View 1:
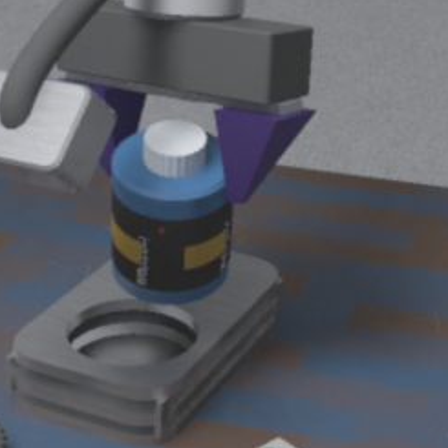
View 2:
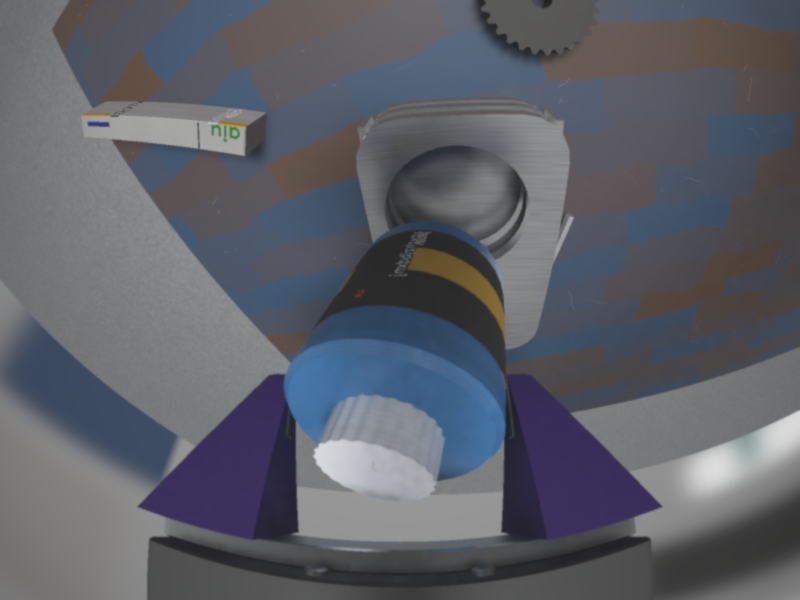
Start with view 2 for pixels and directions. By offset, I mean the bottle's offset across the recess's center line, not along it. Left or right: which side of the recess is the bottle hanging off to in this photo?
left
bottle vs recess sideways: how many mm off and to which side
11.1 mm, left
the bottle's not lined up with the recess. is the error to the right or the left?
to the left
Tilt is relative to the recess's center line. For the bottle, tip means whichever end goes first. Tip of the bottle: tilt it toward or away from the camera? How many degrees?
Toward, 12°
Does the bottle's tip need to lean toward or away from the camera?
It needs to lean toward the camera.
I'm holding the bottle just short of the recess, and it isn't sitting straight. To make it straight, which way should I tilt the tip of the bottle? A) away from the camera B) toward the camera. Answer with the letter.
B
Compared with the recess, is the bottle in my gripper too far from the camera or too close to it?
It's too far from the camera.
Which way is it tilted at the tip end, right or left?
right
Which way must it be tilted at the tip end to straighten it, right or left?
left
